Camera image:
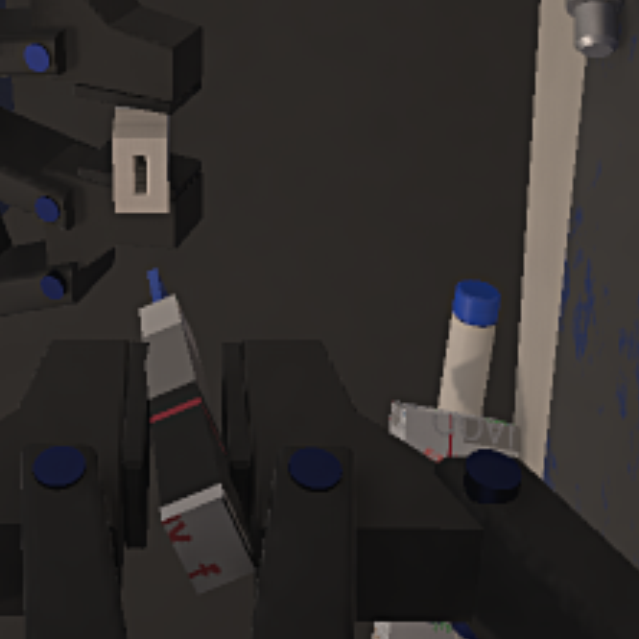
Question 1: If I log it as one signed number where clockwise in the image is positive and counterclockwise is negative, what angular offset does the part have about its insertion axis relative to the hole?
-21°
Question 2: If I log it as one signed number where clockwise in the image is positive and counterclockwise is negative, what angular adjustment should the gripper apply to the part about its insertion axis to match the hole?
21°
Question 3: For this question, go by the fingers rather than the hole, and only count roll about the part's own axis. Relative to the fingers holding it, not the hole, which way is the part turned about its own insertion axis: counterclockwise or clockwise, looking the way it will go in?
Counterclockwise
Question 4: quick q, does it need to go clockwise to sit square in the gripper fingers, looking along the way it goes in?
yes
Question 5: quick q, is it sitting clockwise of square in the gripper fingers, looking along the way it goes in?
no
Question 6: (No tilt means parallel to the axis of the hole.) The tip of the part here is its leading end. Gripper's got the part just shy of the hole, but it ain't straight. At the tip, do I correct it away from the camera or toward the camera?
Toward
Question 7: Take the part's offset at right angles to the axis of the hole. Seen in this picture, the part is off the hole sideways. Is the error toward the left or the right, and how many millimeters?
Toward the right, 3.4 mm
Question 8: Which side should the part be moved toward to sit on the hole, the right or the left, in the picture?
left
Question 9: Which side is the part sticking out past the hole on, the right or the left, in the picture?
right
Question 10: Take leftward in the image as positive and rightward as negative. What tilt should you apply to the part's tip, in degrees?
-6°
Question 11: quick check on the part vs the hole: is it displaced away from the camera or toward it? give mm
away from the camera, 3.2 mm
